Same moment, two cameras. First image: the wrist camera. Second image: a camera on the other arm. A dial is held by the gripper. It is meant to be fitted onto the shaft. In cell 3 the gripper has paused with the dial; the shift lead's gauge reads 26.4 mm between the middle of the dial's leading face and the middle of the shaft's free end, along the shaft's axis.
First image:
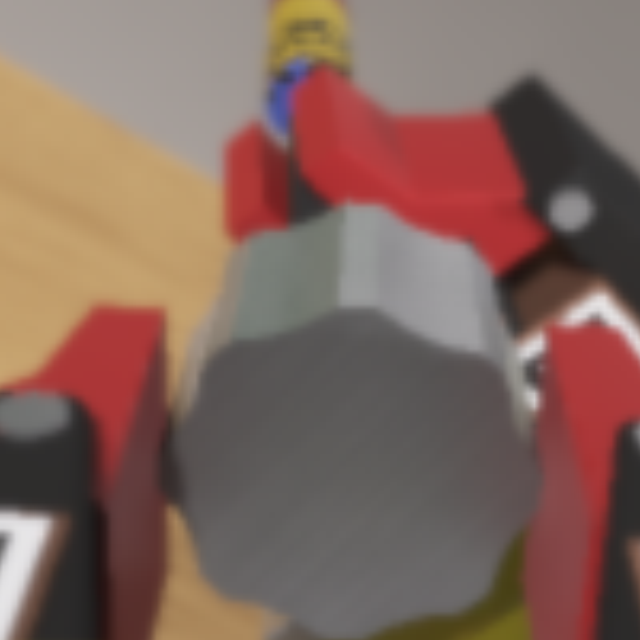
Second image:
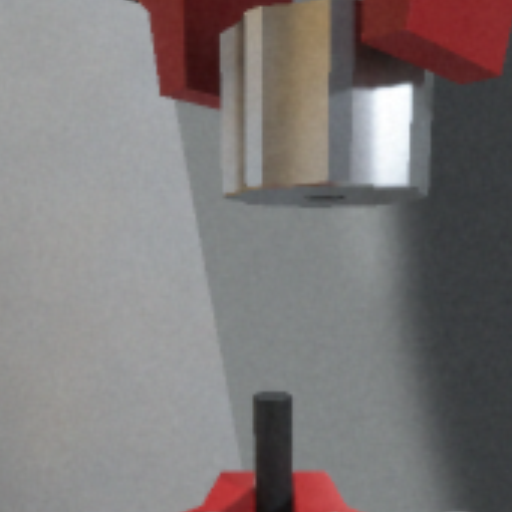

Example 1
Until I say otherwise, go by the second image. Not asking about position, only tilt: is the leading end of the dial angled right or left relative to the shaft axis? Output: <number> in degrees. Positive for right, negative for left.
0
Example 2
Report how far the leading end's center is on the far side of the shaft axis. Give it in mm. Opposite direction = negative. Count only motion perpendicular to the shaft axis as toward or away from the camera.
+4.2
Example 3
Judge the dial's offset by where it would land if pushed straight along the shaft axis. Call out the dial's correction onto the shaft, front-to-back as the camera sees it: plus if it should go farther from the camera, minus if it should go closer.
-4.2 mm
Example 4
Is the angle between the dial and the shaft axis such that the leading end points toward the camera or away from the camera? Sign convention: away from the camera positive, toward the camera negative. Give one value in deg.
-5
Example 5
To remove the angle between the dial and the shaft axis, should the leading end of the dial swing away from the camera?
yes
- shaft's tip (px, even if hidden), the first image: (314, 283)
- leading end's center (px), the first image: (354, 354)
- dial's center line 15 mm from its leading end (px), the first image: (350, 448)
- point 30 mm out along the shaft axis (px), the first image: (319, 456)
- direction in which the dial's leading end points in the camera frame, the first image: [0.04, -0.36, 0.93]
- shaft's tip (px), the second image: (272, 395)
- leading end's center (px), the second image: (324, 198)
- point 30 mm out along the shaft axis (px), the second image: (270, 168)
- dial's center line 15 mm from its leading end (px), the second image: (326, 77)
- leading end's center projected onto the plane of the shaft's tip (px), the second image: (321, 388)
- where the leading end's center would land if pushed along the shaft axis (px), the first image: (344, 215)
